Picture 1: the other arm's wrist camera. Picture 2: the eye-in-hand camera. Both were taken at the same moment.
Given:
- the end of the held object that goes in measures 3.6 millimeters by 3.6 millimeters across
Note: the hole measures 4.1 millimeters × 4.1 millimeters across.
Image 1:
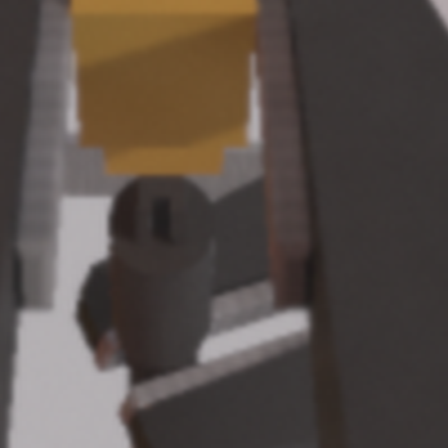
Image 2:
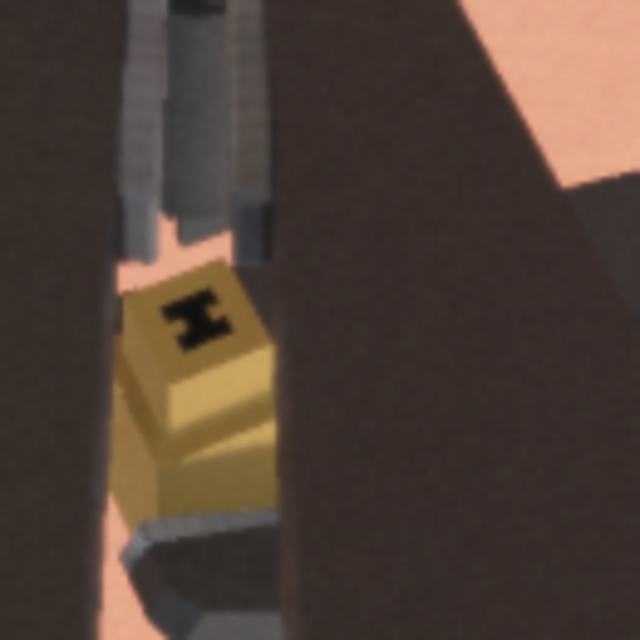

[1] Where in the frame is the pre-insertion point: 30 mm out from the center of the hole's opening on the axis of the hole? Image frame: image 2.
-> [199, 34]
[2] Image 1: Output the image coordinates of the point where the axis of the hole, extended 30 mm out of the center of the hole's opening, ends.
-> [163, 296]
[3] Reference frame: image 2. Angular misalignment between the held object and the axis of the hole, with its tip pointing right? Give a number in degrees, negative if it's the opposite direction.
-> 0
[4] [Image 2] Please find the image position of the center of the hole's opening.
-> [197, 319]
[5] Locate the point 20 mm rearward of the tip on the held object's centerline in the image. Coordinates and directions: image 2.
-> [196, 23]
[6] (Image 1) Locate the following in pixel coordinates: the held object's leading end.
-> [161, 188]
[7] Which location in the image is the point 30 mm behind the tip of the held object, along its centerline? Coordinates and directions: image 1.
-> [162, 348]
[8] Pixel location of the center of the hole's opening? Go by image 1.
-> [163, 120]
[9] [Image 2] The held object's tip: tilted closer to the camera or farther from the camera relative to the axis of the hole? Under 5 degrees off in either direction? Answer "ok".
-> ok
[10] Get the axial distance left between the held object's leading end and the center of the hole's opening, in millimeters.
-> 11.0 mm
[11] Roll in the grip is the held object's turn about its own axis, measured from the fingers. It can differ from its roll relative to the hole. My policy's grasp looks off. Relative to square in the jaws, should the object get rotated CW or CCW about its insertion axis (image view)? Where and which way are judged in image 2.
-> CW
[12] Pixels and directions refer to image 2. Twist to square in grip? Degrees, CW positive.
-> +25°
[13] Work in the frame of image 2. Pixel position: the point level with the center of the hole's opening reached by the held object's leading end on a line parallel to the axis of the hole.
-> [194, 318]
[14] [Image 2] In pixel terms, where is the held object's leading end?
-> [194, 221]
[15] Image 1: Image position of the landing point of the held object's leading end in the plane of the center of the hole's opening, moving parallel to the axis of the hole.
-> [161, 118]
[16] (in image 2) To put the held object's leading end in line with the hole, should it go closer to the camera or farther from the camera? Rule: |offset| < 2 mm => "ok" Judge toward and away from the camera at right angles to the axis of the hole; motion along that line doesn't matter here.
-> ok
